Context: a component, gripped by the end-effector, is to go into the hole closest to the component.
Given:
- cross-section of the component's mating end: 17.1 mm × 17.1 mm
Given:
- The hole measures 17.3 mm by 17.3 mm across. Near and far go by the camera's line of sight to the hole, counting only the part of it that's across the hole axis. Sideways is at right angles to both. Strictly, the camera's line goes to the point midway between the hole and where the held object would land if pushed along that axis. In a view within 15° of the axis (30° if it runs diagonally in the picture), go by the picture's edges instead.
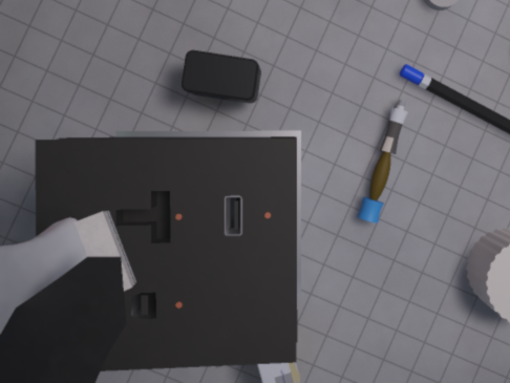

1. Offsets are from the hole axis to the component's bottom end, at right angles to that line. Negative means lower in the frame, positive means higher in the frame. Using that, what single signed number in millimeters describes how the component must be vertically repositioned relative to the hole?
+2.3 mm
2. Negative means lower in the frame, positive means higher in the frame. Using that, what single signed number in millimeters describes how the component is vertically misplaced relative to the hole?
-2.3 mm
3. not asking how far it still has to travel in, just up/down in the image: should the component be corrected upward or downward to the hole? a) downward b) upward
b
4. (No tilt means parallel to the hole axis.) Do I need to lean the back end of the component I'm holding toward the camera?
No.
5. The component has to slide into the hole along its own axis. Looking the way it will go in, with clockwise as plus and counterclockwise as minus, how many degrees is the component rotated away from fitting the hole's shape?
-21°
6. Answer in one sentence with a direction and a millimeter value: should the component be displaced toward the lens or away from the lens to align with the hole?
It should be displaced 1.6 mm away from the lens.
